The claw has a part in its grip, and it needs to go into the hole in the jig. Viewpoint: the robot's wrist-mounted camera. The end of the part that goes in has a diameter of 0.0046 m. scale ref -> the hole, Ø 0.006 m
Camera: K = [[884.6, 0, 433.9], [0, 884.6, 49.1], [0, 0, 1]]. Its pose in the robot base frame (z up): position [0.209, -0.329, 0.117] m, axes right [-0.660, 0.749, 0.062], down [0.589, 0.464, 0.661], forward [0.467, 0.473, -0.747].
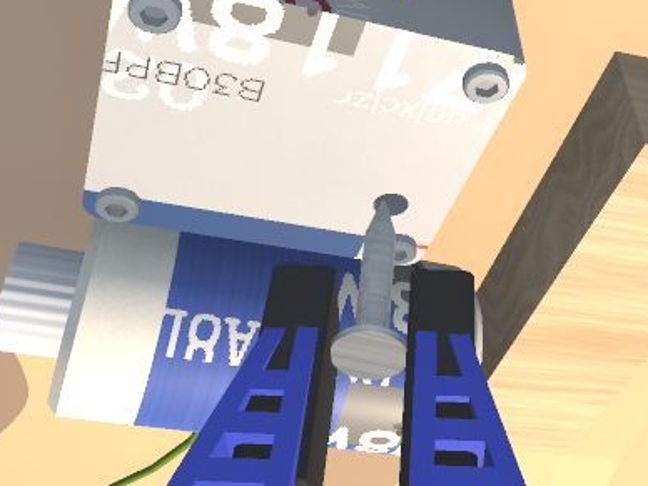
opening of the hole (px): (390, 204)
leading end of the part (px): (383, 201)
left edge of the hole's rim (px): (372, 205)
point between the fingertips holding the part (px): (374, 309)
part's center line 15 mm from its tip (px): (376, 278)
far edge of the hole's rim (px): (391, 216)
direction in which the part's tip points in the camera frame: [0.02, -0.58, 0.81]
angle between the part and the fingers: 0°
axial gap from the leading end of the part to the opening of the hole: 6 mm
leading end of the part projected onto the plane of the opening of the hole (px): (382, 170)

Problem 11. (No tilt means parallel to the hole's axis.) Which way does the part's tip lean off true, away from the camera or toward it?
Away

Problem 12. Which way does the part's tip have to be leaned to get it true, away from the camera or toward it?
Toward

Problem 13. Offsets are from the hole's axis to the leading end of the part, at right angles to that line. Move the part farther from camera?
Yes

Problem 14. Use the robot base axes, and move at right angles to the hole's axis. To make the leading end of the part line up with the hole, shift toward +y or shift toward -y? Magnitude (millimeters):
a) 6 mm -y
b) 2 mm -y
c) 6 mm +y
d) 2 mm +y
c

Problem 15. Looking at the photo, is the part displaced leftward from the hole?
Yes

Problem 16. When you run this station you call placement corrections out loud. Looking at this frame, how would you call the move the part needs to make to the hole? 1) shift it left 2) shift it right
2

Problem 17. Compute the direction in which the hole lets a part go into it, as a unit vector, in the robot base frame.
[0.00, 0.00, -1.00]

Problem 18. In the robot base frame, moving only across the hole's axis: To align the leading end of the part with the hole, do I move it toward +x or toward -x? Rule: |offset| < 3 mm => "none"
+x

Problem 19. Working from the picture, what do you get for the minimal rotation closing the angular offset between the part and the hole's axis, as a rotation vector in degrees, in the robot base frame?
[-8, 1, 0]
